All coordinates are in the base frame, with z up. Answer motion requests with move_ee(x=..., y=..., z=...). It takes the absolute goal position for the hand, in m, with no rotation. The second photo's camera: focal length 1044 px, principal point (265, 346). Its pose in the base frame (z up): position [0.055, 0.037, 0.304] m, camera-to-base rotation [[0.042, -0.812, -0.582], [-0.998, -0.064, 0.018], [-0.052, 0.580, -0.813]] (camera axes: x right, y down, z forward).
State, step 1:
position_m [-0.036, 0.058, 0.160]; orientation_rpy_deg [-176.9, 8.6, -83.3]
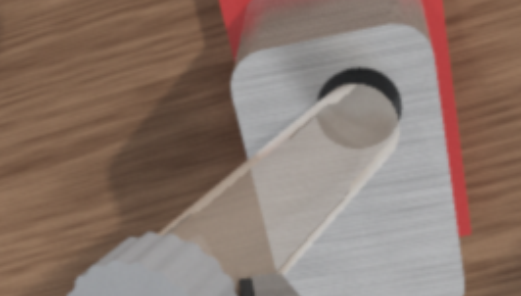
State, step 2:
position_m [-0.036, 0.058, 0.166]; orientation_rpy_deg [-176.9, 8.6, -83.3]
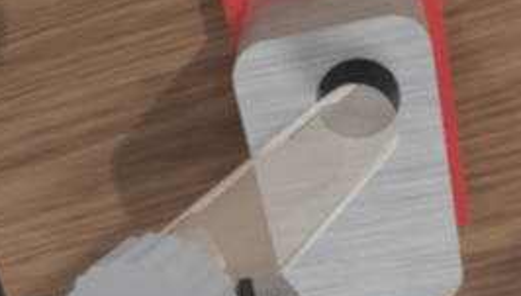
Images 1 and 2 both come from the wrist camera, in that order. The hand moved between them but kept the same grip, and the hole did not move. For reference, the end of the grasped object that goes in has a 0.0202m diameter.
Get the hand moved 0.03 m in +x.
move_ee(x=-0.006, y=0.058, z=0.166)

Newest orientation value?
[-176.9, 8.6, -83.3]

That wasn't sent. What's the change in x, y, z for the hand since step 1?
[0.000, 0.000, 0.006]
